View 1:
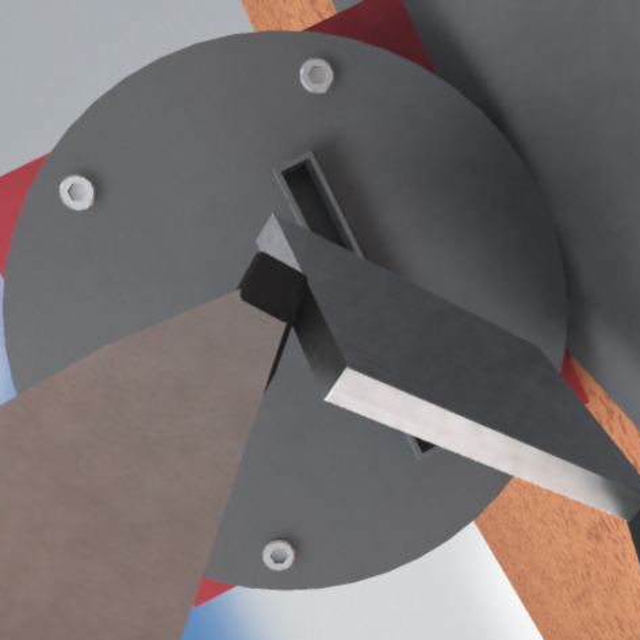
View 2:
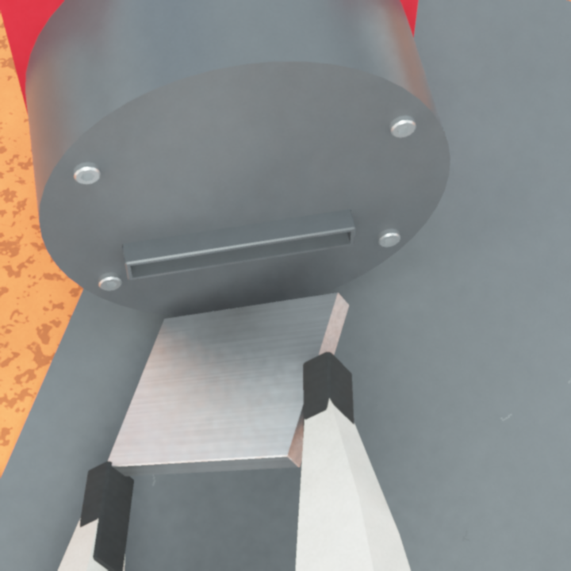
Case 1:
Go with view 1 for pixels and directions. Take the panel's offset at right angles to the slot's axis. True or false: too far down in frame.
False
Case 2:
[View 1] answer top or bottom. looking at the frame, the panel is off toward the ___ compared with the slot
top
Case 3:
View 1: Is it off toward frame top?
Yes
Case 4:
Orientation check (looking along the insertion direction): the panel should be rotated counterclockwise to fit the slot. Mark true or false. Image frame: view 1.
False
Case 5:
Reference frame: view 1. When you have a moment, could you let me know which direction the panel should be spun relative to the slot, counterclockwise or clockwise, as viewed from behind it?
Clockwise
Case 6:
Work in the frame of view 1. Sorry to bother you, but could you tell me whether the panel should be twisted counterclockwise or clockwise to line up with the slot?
Clockwise
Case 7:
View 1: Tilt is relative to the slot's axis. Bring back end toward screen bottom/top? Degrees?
Toward screen top, 24°
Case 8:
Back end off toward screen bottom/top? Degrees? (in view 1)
Toward screen bottom, 24°
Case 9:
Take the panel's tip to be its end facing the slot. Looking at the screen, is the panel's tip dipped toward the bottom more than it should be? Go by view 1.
No
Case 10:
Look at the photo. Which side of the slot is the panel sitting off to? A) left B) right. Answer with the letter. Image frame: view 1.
B
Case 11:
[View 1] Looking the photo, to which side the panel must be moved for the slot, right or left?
Left
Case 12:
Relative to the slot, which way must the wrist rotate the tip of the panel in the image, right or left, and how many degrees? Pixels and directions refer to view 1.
Right, 10 degrees
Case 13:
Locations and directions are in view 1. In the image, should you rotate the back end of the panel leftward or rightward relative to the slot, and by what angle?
Leftward, 10°
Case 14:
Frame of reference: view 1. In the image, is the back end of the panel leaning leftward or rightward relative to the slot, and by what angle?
Rightward, 10°
